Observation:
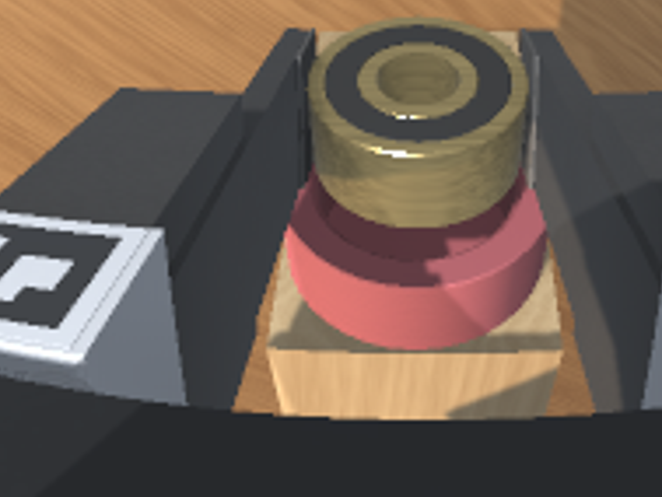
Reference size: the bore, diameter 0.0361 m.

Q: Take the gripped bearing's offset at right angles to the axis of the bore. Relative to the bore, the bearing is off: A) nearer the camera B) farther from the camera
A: A
